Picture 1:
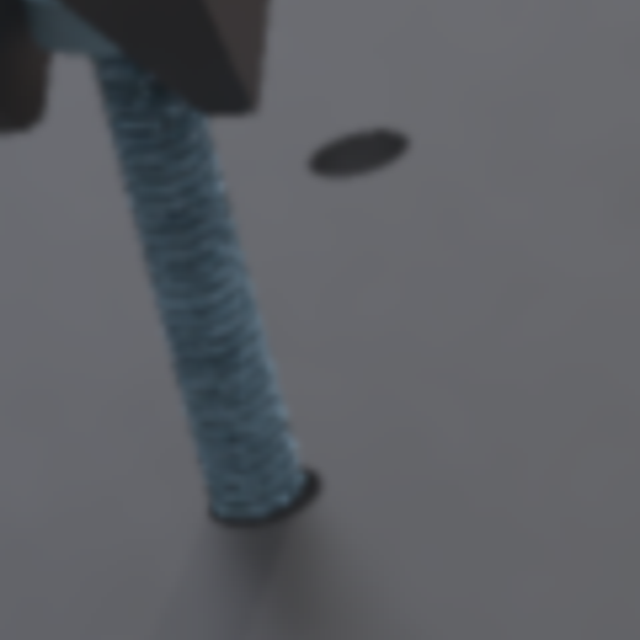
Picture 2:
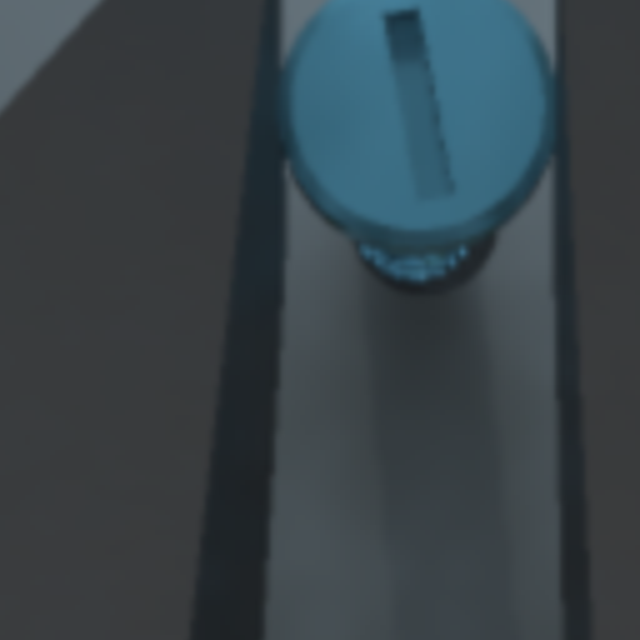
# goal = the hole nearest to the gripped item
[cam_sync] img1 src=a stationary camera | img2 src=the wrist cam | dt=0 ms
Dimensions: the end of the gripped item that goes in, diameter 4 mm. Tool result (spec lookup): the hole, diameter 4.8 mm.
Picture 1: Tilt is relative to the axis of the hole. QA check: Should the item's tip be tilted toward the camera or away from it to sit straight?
The tip should be tilted 2° toward the camera.
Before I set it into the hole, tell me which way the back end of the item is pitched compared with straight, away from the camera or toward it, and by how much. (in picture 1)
Toward the camera by 2°
